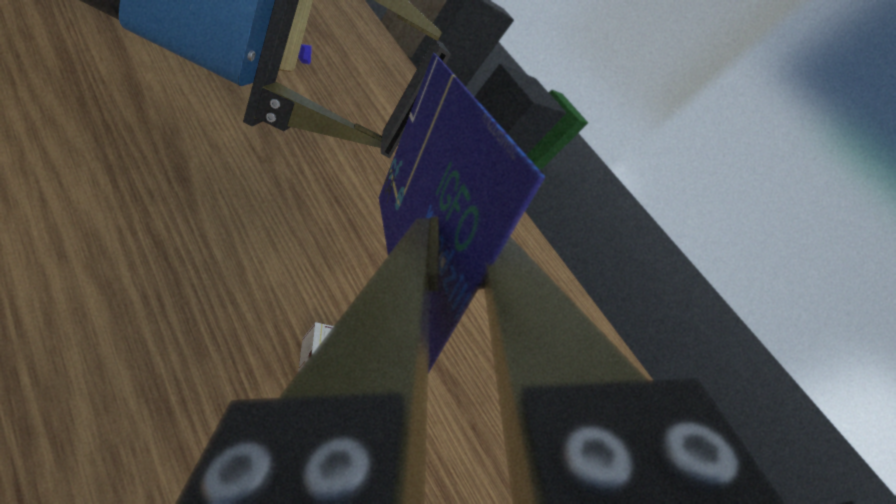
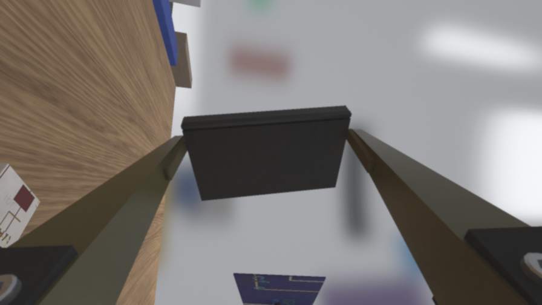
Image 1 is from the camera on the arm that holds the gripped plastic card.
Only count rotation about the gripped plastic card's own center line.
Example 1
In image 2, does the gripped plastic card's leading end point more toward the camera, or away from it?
Toward
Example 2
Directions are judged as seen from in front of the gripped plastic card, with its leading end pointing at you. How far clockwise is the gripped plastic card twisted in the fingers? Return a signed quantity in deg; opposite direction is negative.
-27
